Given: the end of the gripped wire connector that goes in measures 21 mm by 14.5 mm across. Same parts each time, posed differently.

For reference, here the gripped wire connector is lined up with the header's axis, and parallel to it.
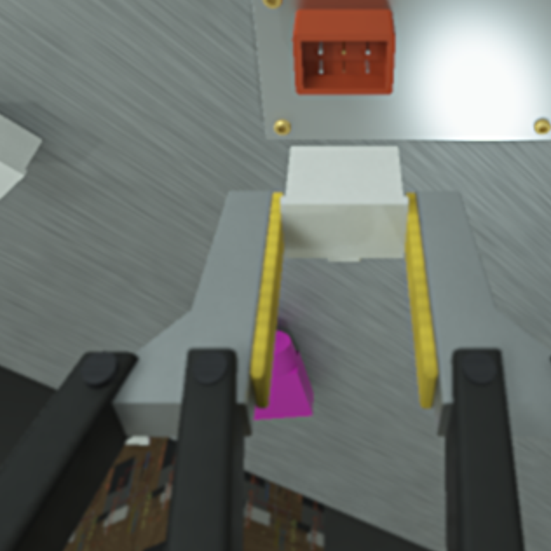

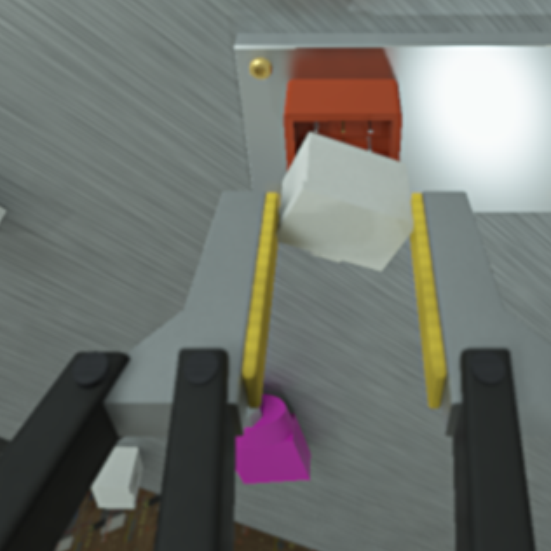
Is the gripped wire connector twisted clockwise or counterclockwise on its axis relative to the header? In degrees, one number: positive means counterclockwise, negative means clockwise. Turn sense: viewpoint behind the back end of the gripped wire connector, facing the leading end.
-24
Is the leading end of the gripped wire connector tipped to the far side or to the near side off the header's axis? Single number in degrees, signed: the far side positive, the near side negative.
1
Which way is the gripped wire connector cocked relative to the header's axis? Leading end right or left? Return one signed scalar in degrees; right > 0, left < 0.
0

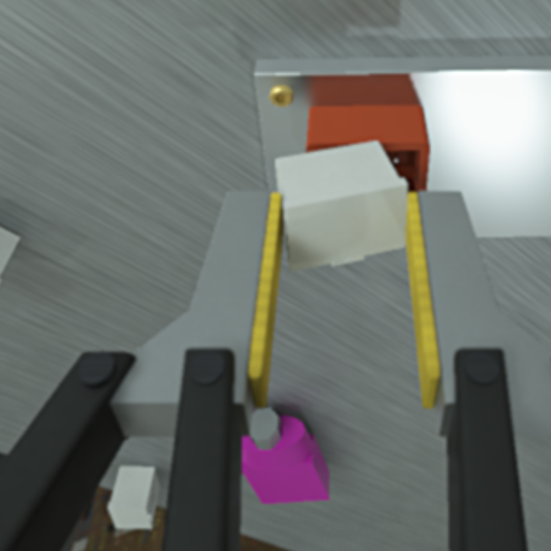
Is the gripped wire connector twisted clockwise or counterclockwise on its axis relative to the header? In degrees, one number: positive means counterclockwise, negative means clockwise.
-1
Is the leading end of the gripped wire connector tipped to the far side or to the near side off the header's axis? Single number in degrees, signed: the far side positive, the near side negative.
9
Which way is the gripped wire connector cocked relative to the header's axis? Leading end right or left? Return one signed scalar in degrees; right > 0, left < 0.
-15

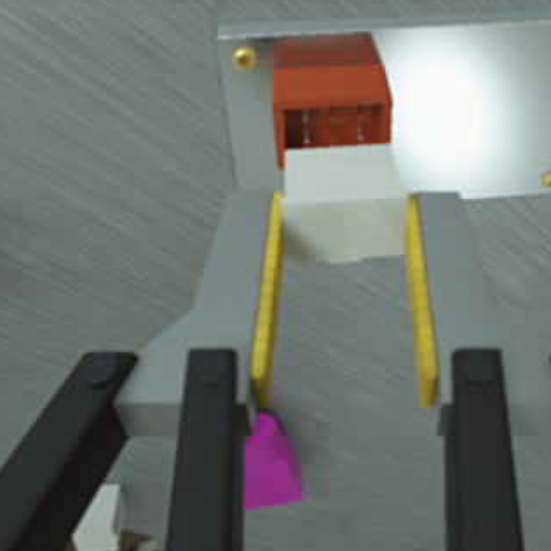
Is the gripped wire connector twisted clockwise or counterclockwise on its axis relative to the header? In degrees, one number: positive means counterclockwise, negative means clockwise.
0
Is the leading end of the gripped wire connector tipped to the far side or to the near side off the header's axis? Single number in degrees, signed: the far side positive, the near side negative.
3

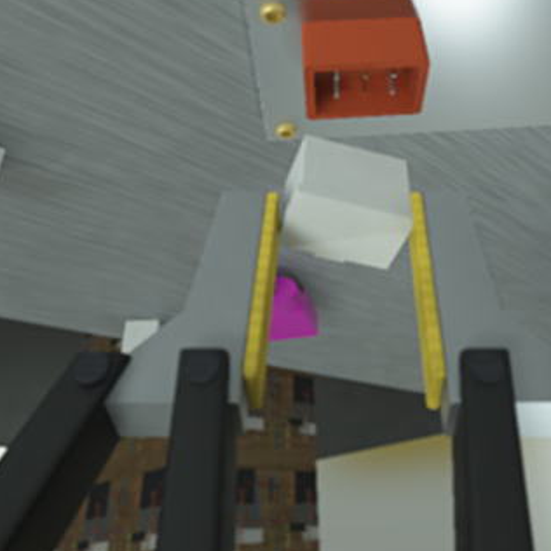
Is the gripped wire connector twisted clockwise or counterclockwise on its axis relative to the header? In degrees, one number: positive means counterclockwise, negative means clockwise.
-19
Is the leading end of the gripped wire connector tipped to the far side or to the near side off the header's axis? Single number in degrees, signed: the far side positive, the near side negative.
16
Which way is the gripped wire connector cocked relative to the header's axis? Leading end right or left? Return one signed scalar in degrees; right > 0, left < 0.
3

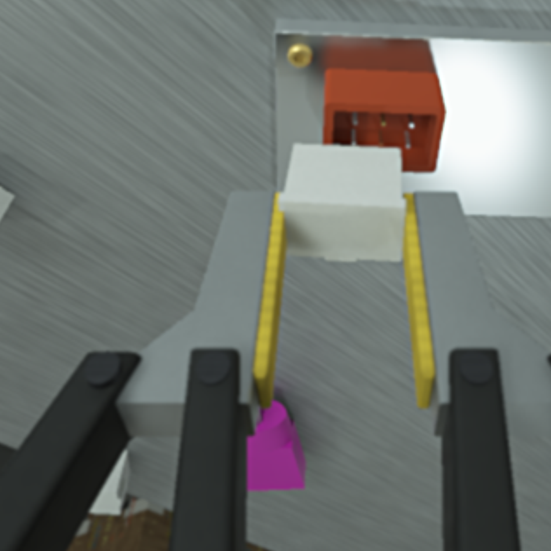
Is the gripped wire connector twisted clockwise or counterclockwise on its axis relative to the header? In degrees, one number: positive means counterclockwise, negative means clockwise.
3
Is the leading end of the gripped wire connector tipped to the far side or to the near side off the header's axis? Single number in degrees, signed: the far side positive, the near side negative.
0
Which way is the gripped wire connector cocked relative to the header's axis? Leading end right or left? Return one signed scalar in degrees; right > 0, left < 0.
4

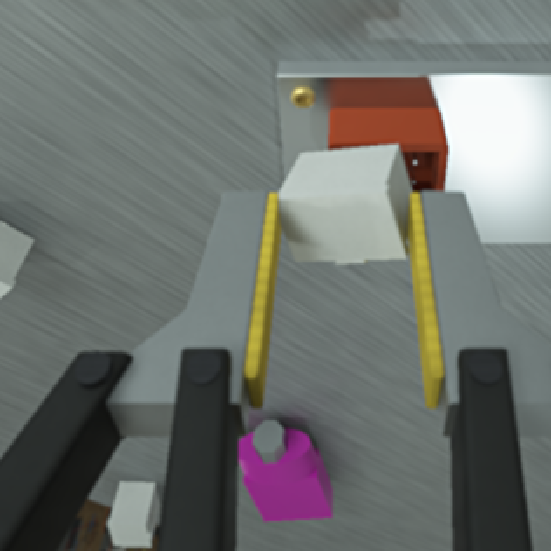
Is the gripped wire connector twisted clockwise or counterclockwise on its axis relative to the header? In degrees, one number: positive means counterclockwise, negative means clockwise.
18
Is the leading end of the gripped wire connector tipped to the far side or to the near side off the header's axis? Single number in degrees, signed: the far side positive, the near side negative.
7
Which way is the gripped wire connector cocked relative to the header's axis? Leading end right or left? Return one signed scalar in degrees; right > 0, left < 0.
15

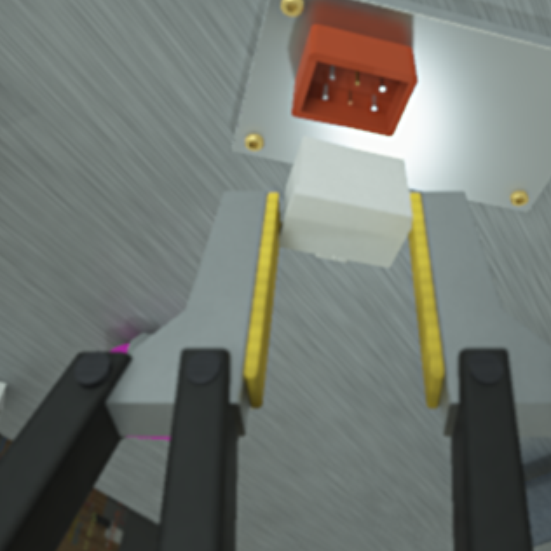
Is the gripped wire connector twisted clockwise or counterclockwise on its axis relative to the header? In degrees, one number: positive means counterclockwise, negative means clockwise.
0
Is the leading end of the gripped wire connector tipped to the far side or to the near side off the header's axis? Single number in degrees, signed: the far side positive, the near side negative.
0
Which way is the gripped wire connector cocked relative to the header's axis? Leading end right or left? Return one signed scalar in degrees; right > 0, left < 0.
0
